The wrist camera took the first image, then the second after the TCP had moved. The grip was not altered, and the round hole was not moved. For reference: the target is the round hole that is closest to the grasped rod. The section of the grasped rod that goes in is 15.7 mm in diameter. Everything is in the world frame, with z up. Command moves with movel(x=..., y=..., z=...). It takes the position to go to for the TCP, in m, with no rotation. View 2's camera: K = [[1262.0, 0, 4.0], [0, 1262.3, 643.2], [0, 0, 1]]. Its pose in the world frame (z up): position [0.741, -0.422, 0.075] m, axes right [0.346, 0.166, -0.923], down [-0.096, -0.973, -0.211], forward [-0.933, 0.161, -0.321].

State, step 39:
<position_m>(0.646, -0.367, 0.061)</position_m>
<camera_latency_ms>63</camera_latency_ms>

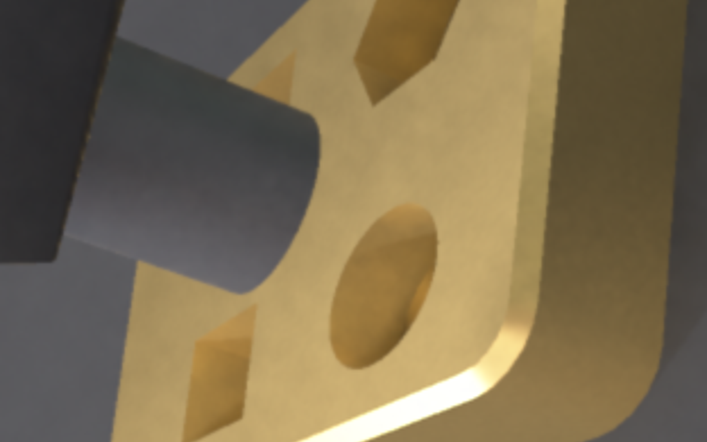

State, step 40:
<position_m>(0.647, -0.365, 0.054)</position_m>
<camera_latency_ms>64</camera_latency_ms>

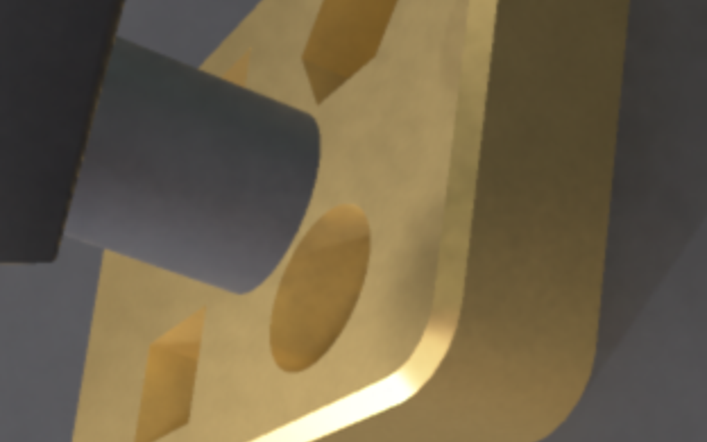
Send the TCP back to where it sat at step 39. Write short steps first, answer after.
Now at (0.647, -0.365, 0.054)
Move by (-0.001, -0.002, 0.007)
x: 0.647 - 0.001 = 0.646
y: -0.365 - 0.002 = -0.367
z: 0.054 + 0.007 = 0.061
Answer: movel(x=0.646, y=-0.367, z=0.061)
